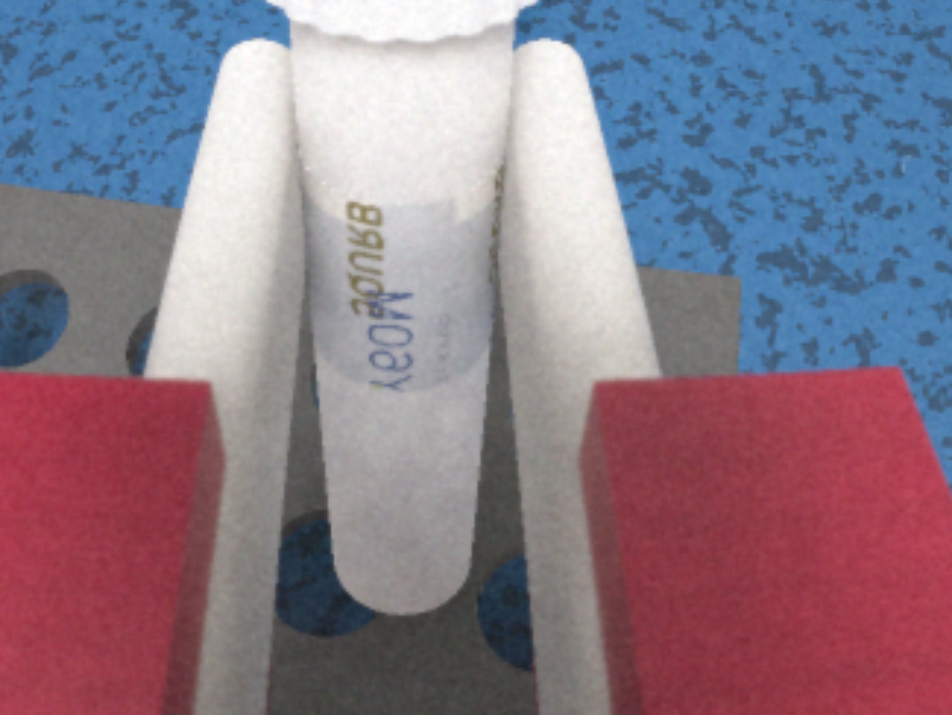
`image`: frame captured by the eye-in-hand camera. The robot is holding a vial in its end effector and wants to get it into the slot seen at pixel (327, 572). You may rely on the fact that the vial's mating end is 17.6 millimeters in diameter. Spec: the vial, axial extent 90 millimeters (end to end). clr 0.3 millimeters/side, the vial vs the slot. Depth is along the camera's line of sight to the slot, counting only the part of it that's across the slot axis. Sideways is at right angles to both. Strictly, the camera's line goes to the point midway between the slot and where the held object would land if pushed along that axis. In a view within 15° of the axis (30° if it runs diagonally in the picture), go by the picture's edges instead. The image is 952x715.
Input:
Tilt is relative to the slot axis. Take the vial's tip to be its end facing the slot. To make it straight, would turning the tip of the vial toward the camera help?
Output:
No
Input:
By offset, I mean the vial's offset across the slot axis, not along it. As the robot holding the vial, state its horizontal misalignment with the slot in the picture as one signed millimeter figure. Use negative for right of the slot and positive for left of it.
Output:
-9.7 mm
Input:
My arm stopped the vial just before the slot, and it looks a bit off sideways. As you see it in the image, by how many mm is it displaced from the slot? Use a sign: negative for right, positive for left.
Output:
-9.7 mm
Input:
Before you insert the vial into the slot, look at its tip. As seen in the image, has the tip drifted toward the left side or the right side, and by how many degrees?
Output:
The left side, 10 degrees
